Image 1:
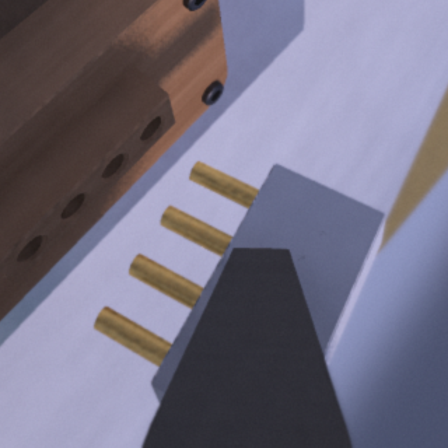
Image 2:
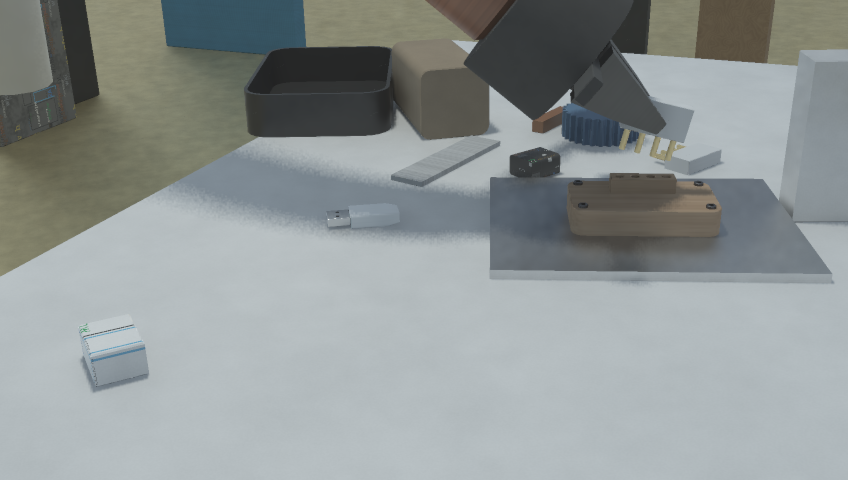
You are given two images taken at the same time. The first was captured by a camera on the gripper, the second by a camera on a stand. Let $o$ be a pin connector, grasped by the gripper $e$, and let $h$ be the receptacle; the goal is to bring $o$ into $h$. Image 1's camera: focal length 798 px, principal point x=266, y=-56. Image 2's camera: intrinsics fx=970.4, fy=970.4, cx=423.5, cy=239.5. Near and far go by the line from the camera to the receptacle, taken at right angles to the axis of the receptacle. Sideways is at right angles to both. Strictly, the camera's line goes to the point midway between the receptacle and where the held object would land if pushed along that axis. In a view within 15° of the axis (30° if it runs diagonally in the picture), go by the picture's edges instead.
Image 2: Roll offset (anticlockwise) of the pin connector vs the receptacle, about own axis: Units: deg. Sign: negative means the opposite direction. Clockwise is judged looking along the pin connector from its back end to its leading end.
-4
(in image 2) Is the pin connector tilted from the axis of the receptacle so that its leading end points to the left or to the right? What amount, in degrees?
left, 12°
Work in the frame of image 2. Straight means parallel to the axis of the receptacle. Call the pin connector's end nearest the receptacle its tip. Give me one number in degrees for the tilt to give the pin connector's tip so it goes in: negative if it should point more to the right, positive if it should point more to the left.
-12°
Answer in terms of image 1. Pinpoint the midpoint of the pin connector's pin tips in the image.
x=150, y=239
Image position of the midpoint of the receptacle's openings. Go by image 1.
x=95, y=187
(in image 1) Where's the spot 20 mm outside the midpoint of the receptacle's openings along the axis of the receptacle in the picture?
x=192, y=277
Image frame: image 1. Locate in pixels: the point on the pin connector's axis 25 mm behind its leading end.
x=309, y=323
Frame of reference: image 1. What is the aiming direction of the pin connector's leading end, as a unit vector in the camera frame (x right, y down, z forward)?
[-0.88, -0.32, 0.34]
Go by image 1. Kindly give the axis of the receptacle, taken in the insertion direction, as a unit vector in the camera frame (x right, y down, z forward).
[-0.76, -0.49, 0.43]
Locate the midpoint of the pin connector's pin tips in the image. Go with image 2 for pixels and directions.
x=644, y=154
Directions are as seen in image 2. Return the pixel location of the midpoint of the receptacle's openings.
x=642, y=176
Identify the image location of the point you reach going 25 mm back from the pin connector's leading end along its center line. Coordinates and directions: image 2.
x=659, y=107
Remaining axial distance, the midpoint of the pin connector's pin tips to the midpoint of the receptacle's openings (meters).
0.0119 m
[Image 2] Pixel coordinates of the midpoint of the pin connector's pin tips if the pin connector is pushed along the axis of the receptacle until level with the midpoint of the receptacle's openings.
x=642, y=176
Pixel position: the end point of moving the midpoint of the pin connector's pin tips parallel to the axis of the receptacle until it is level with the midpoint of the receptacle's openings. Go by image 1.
x=95, y=187
